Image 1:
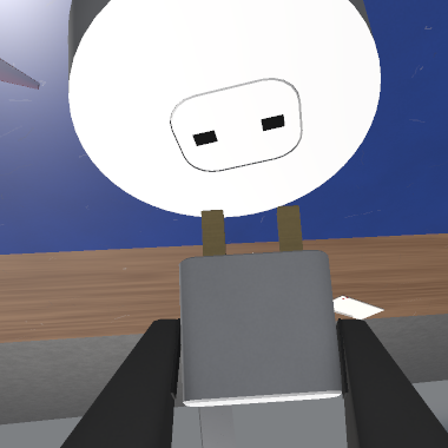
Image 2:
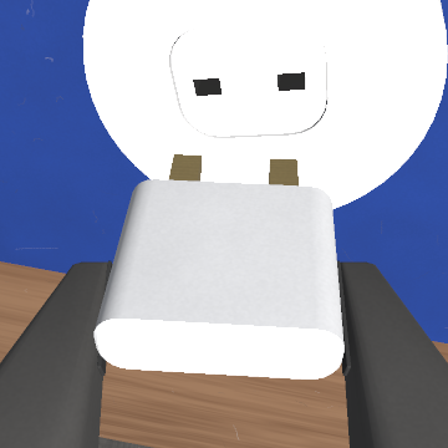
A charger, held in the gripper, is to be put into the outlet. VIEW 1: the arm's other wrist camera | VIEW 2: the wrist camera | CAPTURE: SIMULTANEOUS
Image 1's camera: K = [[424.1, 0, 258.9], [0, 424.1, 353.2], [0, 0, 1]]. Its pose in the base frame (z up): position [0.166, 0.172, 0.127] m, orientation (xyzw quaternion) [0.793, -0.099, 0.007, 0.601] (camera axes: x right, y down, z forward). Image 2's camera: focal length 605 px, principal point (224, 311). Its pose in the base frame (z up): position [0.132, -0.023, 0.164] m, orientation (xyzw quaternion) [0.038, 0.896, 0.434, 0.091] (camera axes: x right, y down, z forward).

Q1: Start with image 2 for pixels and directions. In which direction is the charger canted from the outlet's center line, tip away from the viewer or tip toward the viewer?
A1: Away
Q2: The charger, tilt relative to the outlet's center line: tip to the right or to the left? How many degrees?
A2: Left, 3°
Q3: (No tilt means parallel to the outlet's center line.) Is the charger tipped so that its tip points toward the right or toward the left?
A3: Its tip points toward the left.
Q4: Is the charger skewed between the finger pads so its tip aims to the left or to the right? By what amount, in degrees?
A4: Right, 4°
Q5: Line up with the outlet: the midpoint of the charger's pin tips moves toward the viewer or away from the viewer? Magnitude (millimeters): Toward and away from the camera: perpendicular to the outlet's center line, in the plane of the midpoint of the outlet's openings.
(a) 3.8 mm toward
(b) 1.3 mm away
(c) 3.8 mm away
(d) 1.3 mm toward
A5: d
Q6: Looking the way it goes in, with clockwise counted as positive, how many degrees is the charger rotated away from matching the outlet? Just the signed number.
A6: +9
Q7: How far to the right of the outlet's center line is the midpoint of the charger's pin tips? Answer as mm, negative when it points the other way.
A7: +0.4
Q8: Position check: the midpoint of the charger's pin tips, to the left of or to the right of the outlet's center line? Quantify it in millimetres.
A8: Right, 0.4 mm
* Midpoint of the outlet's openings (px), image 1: (238, 130)
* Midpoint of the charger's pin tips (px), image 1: (250, 210)
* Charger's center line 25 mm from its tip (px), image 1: (255, 291)
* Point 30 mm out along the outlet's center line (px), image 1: (250, 212)
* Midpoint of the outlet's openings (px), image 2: (248, 84)
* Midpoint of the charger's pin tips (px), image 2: (235, 163)
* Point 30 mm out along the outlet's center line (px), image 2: (235, 157)
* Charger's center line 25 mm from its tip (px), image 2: (228, 234)
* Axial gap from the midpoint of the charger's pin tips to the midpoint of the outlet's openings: 30.4 mm
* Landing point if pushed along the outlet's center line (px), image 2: (249, 89)
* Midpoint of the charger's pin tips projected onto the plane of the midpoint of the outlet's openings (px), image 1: (238, 127)
